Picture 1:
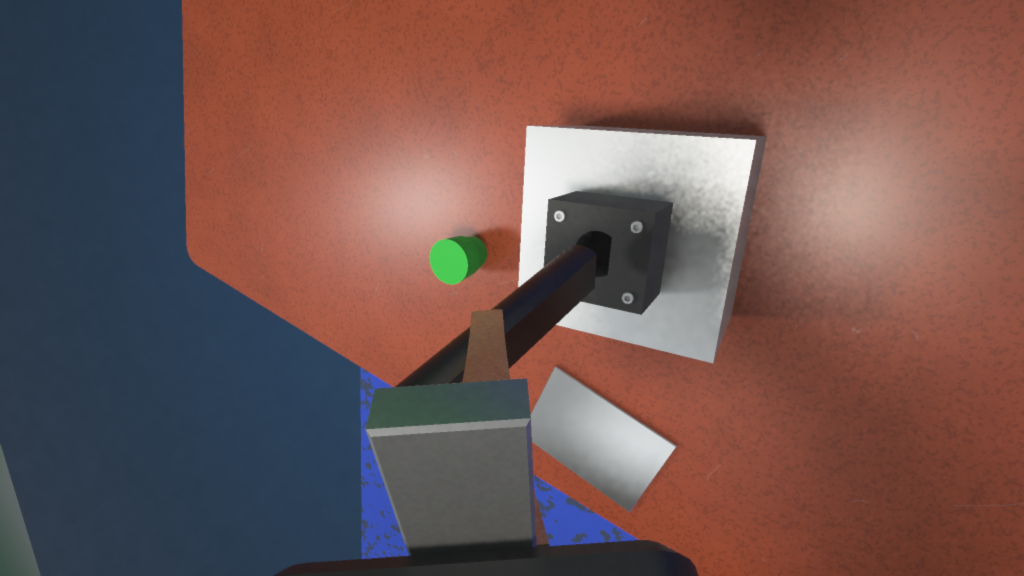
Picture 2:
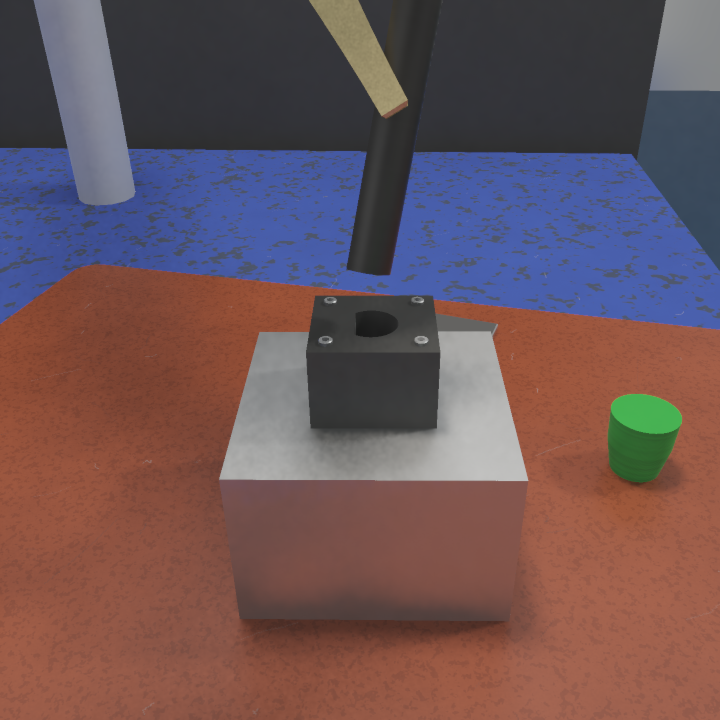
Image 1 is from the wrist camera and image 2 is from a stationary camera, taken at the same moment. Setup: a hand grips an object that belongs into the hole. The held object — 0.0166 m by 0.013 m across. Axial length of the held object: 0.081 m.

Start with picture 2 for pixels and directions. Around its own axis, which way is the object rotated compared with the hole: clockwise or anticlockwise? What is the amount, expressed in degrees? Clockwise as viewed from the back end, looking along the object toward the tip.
5 degrees clockwise
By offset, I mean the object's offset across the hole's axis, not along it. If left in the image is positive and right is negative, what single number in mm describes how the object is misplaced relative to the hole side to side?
+2.1 mm
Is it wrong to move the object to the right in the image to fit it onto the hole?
No
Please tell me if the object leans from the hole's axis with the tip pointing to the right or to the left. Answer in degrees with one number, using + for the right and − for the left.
-11
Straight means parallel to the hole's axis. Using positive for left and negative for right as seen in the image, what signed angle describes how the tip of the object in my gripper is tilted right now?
11°
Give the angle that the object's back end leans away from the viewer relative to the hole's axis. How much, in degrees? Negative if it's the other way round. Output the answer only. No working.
17
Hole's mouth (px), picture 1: [596, 254]
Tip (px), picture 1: [583, 267]
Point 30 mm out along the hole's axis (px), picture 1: [564, 274]
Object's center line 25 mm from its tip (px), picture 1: [539, 305]
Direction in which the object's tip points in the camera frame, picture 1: [0.62, -0.49, 0.61]
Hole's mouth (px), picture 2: [371, 323]
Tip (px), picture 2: [363, 269]
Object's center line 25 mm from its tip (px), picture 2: [378, 186]
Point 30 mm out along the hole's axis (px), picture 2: [370, 234]
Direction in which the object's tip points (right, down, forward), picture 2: [-0.18, 0.95, 0.25]
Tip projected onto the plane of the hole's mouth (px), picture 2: [364, 323]
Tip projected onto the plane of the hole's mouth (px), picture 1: [601, 255]
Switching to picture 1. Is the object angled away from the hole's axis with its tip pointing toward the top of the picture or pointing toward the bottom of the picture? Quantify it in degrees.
16 degrees up
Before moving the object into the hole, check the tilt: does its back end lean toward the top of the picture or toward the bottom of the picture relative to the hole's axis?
Down
